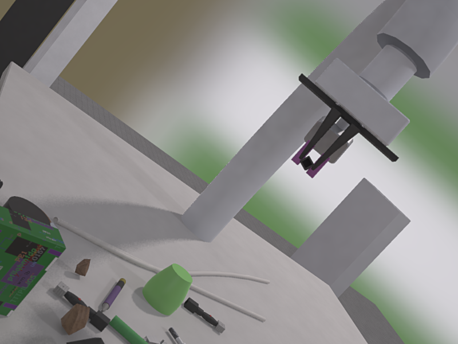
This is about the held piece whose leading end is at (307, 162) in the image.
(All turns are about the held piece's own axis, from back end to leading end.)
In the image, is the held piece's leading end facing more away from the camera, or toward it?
toward
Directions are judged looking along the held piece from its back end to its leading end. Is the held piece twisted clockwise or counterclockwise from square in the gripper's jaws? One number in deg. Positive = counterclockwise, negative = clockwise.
19
